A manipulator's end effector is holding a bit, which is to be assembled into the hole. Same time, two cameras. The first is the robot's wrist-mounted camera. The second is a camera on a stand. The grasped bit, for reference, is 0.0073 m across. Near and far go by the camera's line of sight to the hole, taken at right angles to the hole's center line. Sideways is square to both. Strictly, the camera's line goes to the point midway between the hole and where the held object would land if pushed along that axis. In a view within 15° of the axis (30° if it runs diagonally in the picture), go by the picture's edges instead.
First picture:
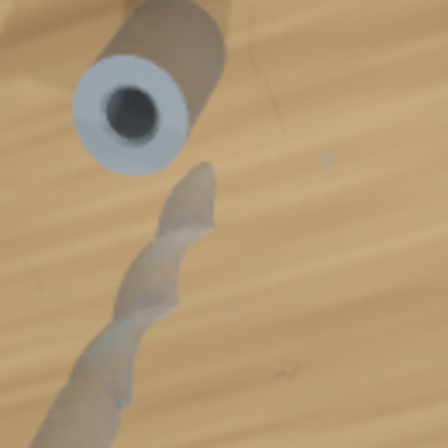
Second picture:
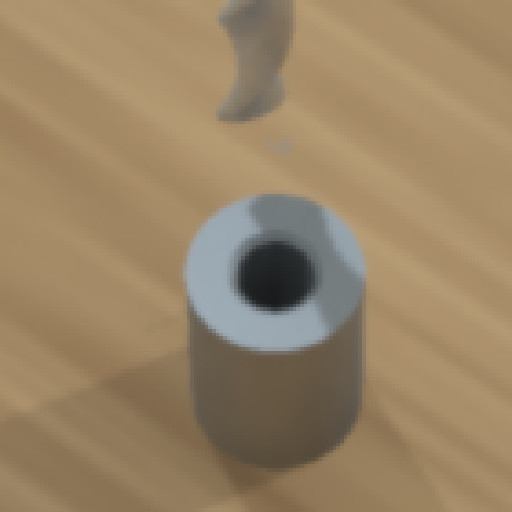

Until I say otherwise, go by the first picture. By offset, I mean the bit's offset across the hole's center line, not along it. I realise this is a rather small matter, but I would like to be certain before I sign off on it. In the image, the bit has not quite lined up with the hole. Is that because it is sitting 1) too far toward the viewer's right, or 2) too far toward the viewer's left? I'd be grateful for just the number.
1
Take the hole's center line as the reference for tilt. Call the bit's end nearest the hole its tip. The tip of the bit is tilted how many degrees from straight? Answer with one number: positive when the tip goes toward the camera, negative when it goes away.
+2°
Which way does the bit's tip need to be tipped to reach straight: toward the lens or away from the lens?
Away from the lens, by 2°.
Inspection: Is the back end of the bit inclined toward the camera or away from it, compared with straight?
The back end is inclined 2° away from the camera.
